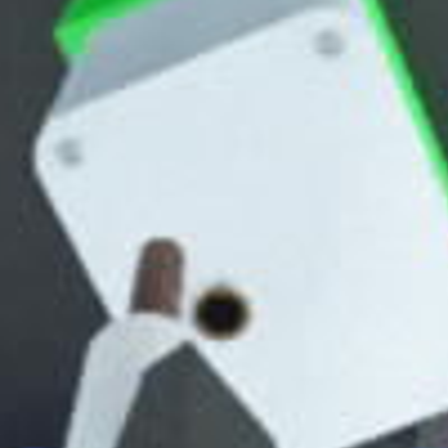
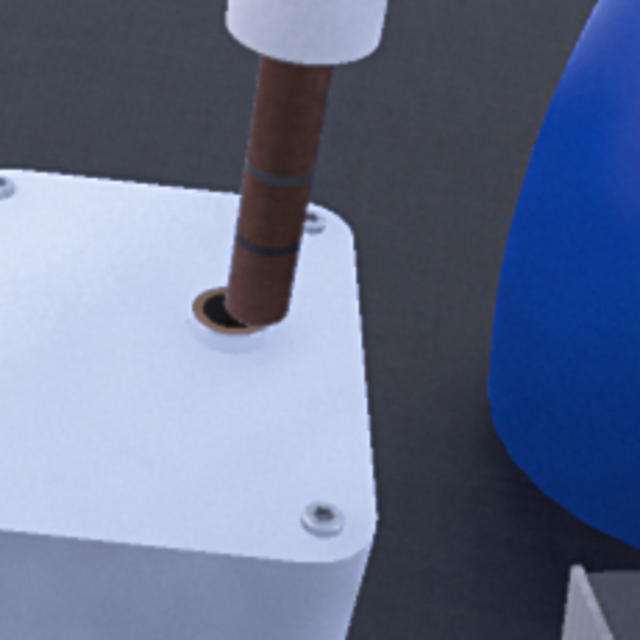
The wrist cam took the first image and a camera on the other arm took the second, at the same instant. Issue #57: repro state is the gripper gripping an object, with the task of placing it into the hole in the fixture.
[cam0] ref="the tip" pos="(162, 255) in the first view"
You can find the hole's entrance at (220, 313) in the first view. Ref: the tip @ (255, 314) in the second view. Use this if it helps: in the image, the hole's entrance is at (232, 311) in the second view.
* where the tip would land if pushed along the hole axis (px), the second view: (239, 402)
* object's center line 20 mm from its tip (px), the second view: (285, 133)
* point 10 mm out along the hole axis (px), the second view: (244, 236)
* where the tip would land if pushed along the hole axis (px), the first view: (167, 222)
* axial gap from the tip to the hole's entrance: 11 mm

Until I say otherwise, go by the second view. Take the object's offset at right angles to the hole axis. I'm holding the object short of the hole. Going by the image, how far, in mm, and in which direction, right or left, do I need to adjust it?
2 mm, left

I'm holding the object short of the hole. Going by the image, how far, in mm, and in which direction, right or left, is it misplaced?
2 mm, right

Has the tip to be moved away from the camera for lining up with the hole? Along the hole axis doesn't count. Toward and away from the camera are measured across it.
yes

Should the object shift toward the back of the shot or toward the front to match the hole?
Toward the back

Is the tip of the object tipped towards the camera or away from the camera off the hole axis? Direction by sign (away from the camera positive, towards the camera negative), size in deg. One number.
0
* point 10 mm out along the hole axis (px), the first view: (219, 347)

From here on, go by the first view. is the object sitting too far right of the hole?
no

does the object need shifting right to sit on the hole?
yes
